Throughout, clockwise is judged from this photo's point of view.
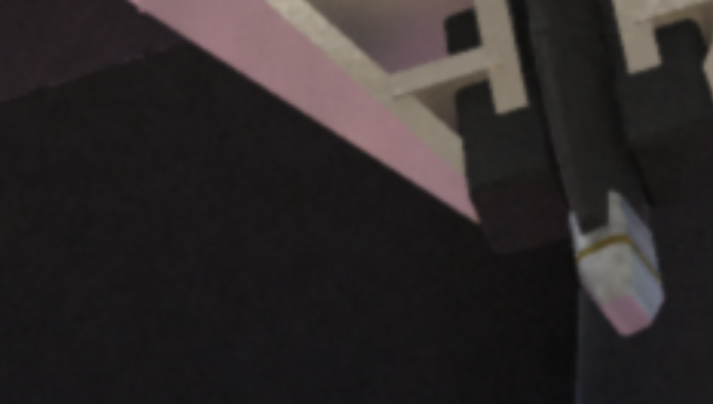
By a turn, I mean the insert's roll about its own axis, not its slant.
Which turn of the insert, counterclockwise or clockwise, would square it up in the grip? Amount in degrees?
11.6° clockwise
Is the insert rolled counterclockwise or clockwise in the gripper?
Counterclockwise
